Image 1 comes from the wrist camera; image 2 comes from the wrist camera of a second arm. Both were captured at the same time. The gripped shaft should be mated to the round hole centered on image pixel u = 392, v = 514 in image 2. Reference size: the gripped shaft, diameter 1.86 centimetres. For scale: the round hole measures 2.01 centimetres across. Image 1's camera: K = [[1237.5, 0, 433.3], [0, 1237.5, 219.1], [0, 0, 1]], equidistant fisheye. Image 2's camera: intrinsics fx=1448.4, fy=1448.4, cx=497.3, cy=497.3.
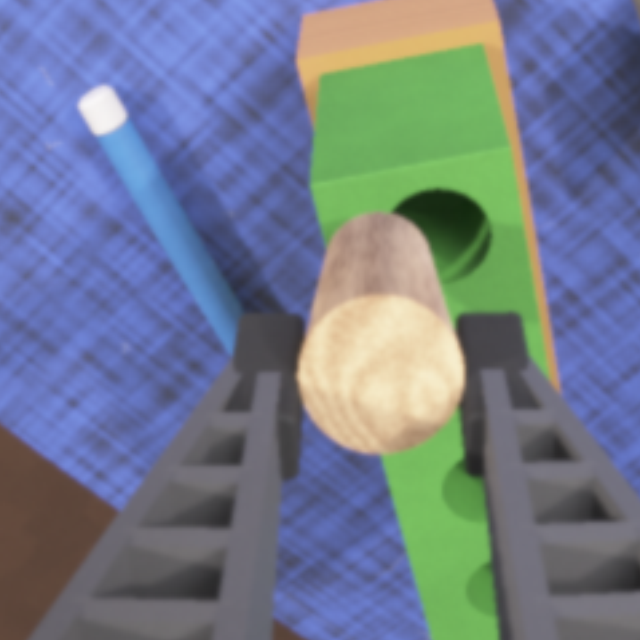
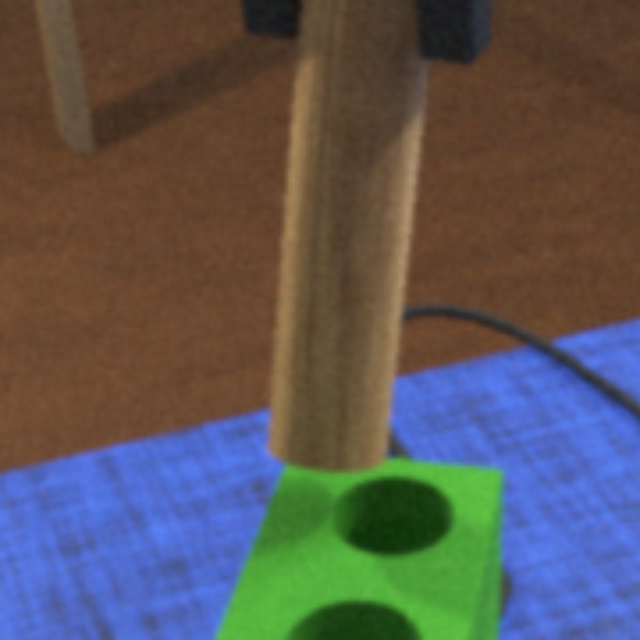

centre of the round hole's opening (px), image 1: (437,237)
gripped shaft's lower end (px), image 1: (378,264)
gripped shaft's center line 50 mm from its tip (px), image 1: (379,324)
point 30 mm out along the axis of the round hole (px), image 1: (447,325)
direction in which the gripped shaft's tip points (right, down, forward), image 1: [-0.05, -0.12, 0.99]
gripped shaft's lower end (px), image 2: (326,453)
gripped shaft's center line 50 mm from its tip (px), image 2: (356,129)
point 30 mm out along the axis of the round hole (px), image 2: (388,357)
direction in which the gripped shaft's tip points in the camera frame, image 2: [-0.13, 0.94, 0.33]
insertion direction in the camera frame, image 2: [-0.02, 0.78, 0.63]
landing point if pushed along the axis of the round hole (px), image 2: (329,500)
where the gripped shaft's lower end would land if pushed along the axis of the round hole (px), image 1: (377,238)
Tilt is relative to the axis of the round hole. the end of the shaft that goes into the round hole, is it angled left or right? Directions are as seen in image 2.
left
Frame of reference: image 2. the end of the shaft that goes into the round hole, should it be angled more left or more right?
right
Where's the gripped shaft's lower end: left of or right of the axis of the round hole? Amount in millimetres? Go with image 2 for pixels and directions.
left, 10 mm
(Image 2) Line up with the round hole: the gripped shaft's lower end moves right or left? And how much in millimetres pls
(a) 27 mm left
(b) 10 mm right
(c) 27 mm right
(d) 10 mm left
b
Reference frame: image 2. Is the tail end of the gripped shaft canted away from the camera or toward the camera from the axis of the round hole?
away
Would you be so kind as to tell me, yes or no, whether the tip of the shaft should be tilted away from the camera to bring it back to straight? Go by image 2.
Yes
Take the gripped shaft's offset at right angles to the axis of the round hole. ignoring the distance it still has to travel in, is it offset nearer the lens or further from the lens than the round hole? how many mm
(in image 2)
further from the lens, 4 mm
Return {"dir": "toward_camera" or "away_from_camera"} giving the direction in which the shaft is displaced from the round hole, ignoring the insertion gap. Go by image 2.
{"dir": "away_from_camera"}
